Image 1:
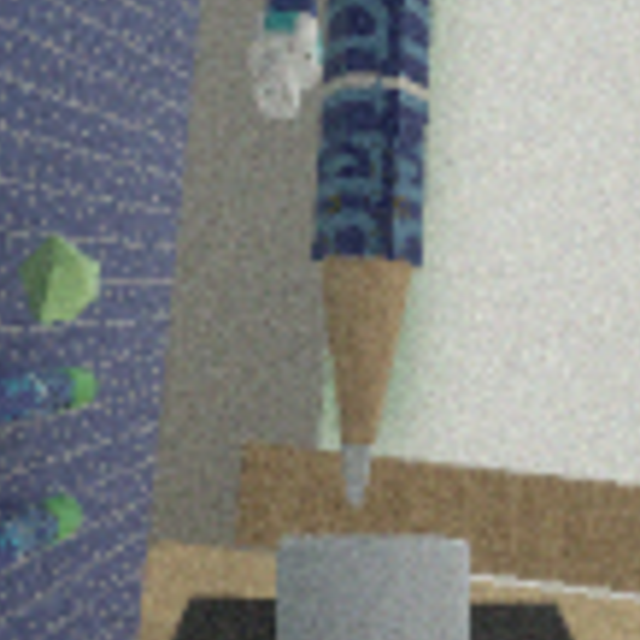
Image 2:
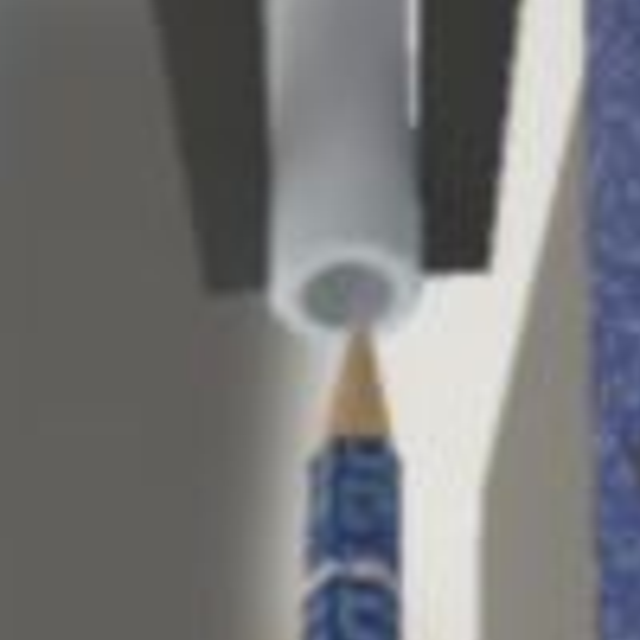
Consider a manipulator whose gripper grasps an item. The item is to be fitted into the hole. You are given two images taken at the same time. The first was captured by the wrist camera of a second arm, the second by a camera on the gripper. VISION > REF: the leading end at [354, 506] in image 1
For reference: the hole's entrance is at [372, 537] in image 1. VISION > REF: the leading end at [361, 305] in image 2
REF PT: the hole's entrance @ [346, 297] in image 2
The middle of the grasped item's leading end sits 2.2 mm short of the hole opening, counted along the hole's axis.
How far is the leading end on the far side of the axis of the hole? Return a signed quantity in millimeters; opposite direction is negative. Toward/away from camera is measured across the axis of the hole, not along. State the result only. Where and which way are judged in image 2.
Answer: -1.3
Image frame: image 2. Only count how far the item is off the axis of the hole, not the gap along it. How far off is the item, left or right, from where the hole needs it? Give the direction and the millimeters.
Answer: 1.4 mm right
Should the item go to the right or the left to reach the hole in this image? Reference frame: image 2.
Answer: The left
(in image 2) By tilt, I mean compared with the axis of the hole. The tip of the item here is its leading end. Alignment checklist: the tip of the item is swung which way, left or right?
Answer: right
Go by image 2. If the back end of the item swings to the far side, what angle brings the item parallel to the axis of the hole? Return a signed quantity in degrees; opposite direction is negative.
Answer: 3
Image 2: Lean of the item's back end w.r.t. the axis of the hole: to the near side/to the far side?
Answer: near side
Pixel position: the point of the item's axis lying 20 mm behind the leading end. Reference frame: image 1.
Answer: [367, 245]
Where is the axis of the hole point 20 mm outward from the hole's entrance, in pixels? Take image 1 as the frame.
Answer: [373, 277]
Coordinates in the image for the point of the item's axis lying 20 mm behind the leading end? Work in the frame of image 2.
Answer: [356, 476]
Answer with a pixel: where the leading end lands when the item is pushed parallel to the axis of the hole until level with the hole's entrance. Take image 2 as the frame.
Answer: [360, 286]
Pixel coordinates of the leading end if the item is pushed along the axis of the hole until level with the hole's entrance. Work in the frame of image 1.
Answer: [354, 537]
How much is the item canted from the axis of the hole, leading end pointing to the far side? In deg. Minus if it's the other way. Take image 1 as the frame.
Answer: 3
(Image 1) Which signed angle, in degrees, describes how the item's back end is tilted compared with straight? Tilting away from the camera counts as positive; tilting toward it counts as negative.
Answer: -3°
